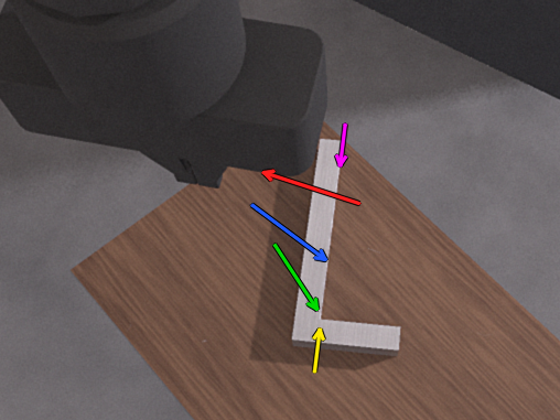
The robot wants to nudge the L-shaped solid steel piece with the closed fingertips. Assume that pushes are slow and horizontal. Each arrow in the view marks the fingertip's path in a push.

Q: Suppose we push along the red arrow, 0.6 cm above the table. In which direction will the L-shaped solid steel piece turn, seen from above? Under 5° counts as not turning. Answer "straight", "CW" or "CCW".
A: CCW
